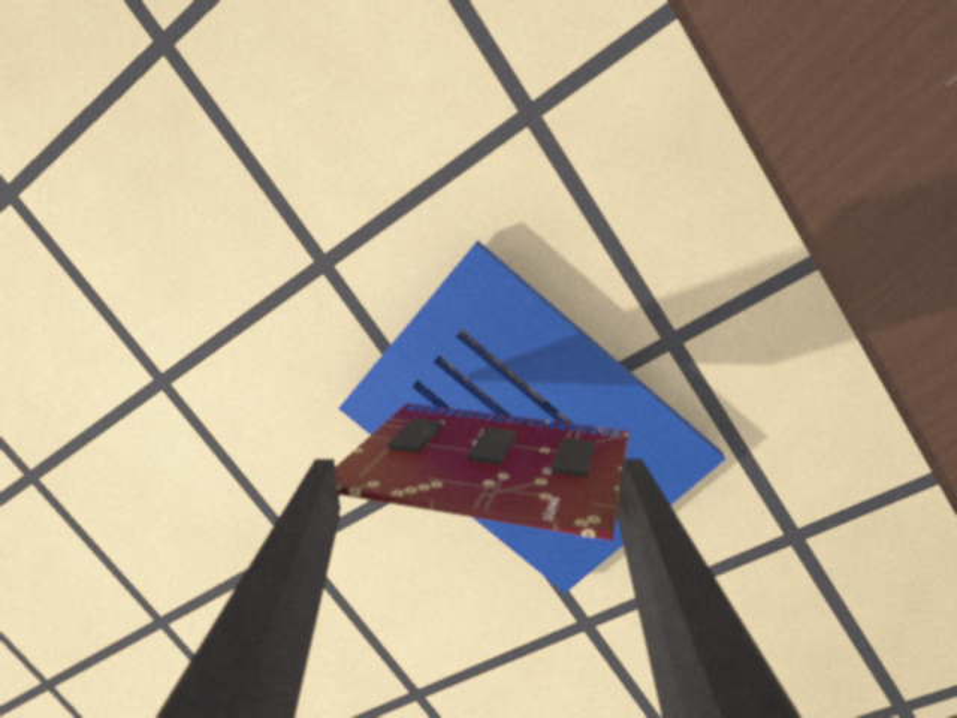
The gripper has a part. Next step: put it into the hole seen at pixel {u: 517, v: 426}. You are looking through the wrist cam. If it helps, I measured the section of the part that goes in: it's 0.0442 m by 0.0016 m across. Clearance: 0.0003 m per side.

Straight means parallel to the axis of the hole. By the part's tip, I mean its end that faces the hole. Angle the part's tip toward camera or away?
toward

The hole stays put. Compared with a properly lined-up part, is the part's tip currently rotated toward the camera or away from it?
The tip is rotated 3° away from the camera.

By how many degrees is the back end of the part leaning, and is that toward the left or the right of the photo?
6°, toward the left.

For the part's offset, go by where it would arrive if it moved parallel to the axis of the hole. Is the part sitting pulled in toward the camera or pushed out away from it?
Pulled in toward the camera, 6 mm.

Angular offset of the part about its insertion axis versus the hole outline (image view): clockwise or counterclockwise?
counterclockwise

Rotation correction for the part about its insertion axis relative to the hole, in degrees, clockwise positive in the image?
+39

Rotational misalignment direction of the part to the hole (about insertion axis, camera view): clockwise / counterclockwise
counterclockwise
